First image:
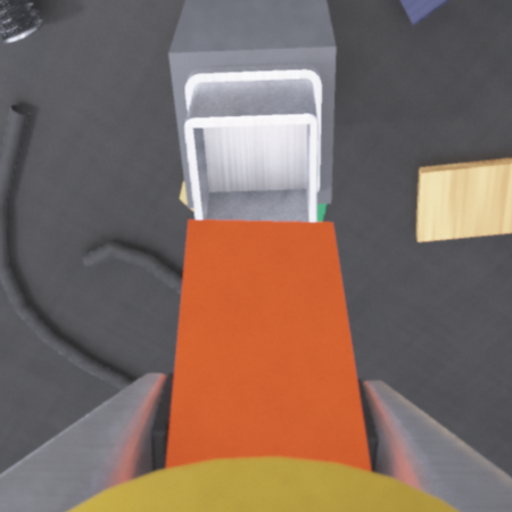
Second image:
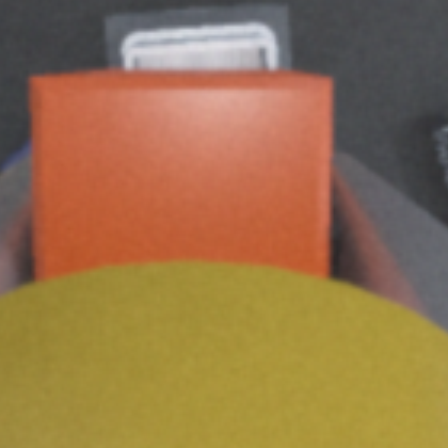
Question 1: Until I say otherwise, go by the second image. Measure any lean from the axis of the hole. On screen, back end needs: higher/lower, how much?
Lower, 4°
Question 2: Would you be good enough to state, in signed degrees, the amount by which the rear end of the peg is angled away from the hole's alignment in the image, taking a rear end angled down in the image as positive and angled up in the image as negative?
-4°
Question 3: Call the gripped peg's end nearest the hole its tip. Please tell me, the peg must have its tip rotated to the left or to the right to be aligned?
To the left.
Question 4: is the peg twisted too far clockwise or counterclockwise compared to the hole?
clockwise
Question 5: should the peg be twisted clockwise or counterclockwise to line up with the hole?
counterclockwise
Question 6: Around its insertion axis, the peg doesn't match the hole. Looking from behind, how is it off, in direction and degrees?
Clockwise by 4°
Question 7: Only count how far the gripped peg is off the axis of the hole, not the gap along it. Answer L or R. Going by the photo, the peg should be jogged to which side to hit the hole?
R
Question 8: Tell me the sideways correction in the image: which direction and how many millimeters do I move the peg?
Right, 2 mm
